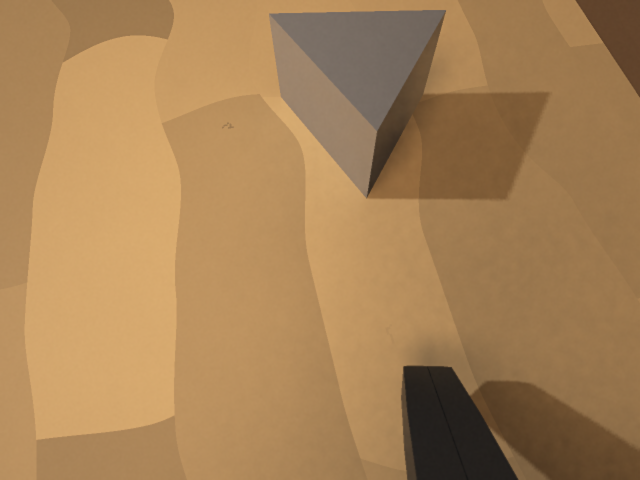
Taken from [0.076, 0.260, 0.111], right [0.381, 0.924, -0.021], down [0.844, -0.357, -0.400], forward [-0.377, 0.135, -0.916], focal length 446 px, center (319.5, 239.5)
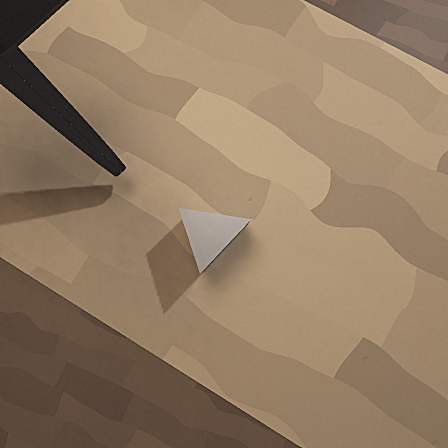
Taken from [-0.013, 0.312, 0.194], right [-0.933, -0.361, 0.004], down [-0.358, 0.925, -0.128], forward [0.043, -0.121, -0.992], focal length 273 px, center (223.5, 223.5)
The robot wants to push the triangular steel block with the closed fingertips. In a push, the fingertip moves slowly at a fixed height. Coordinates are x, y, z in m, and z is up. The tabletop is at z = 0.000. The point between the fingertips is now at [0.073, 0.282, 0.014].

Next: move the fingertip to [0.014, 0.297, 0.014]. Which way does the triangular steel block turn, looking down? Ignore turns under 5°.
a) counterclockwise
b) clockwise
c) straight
c
